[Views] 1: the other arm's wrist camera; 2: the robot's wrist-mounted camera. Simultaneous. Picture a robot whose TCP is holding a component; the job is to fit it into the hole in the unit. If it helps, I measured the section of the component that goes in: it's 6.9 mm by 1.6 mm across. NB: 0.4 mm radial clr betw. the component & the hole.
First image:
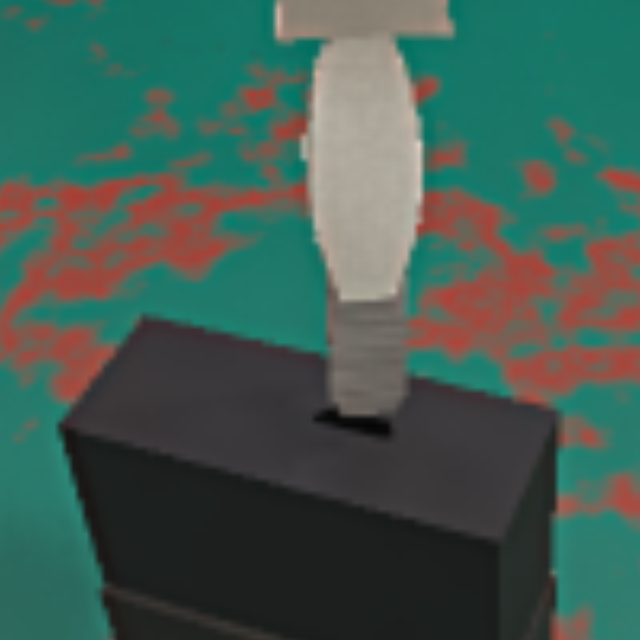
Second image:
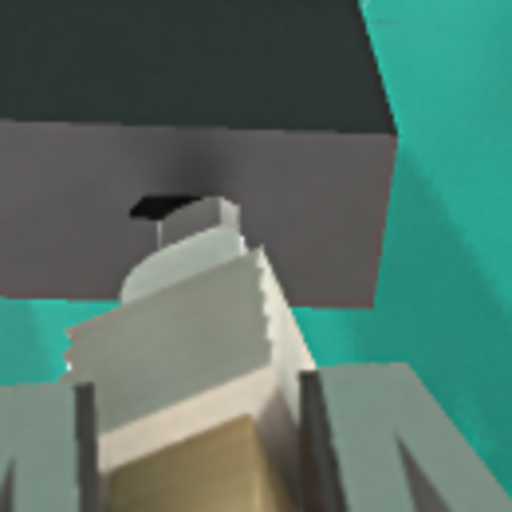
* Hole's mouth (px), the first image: [355, 422]
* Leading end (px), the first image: [368, 412]
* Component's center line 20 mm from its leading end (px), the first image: [363, 198]
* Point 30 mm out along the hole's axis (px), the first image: [331, 139]
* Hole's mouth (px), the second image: [177, 208]
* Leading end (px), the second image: [193, 209]
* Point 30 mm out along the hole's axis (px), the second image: [207, 455]
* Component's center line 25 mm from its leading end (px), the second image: [197, 316]
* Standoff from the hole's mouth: 1.0 mm
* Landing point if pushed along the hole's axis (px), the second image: [192, 202]
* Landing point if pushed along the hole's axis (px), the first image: [369, 420]

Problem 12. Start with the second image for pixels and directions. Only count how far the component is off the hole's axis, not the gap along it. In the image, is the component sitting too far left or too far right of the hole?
Right

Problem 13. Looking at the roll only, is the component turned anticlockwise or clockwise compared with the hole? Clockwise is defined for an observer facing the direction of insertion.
Anticlockwise

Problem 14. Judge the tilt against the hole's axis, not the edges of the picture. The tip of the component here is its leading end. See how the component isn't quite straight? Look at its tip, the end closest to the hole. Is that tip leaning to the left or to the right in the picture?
Right

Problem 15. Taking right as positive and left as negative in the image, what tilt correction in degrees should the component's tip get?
-2°

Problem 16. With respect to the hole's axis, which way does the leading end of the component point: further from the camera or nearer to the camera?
Further

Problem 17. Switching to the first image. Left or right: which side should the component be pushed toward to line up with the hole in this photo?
left

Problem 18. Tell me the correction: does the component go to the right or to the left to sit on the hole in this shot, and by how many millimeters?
To the left, 1.3 millimeters

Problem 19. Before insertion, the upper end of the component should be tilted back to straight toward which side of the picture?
Left

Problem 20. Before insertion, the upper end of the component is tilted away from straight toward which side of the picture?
Right
